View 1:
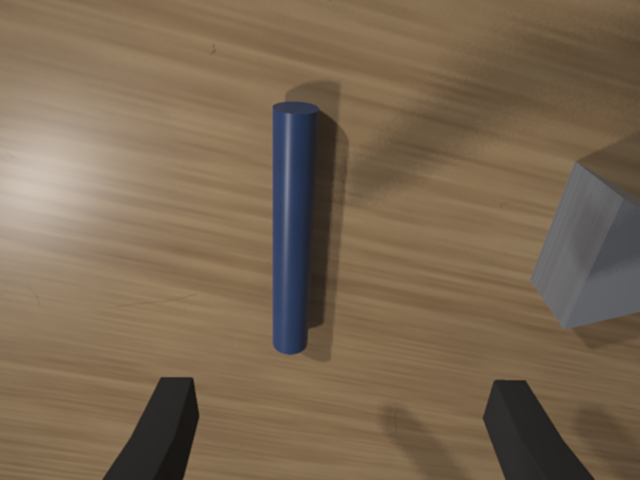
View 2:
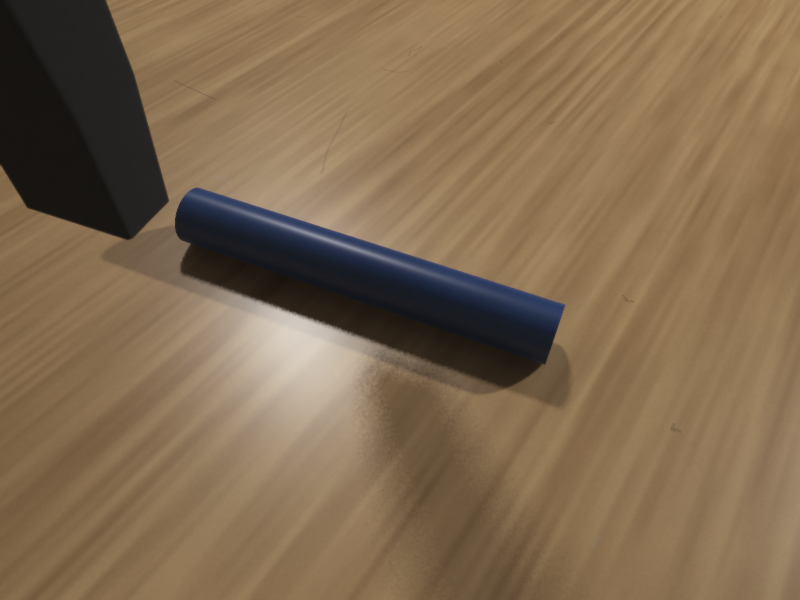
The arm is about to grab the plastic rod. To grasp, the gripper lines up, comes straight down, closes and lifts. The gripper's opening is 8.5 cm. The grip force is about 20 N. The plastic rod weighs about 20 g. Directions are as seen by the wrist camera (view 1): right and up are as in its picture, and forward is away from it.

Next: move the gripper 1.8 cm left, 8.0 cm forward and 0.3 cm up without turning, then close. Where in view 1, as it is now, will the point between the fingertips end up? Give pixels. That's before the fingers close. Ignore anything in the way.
(296, 333)

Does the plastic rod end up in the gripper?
Yes.

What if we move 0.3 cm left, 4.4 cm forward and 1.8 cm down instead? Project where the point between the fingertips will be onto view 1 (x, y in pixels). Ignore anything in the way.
(328, 407)

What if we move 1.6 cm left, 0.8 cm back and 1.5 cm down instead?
(286, 464)
